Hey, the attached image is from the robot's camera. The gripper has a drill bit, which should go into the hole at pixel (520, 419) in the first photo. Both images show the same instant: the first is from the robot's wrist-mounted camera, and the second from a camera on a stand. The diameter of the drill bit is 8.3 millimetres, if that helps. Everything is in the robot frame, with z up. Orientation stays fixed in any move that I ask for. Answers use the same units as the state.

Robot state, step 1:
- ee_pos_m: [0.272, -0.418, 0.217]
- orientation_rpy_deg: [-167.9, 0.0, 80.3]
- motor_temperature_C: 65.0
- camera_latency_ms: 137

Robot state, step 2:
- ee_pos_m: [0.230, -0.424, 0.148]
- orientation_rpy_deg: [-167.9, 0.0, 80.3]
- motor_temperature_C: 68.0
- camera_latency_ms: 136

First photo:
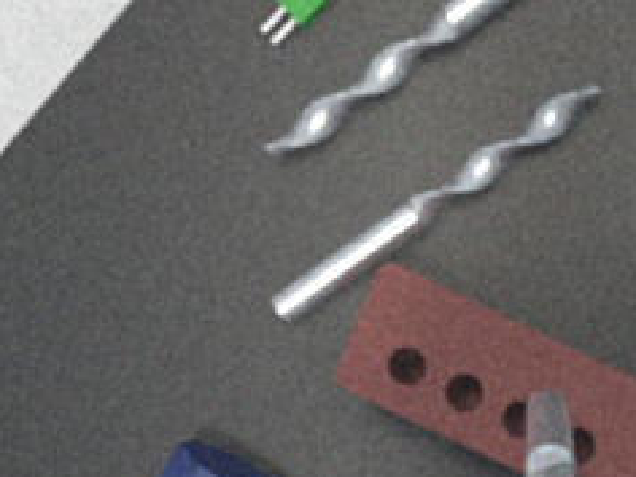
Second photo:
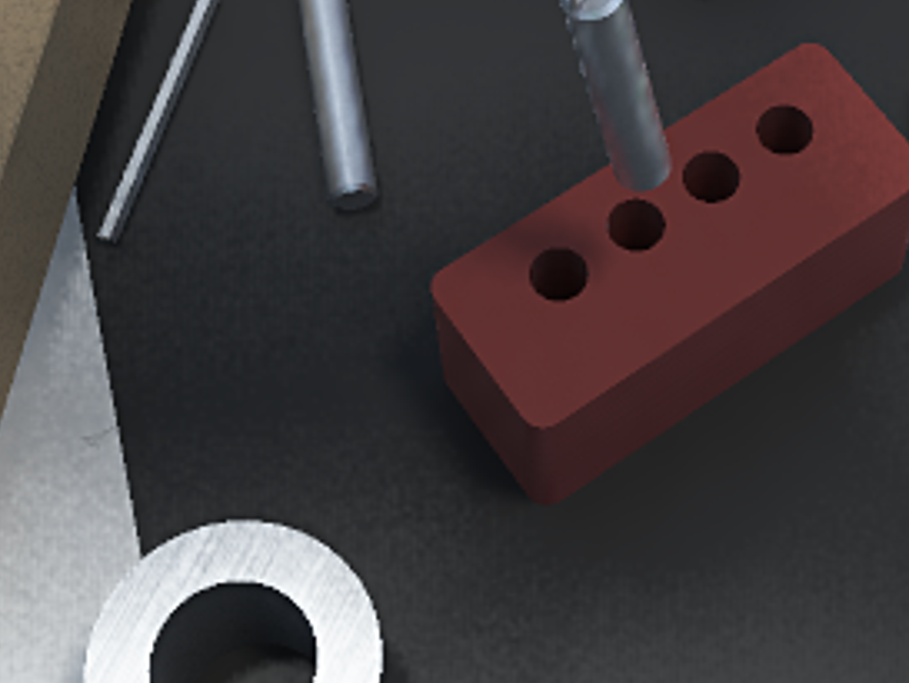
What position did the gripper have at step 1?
[0.272, -0.418, 0.217]

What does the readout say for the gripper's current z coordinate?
0.148

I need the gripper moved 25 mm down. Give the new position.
[0.230, -0.424, 0.123]

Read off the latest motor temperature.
68.0 C
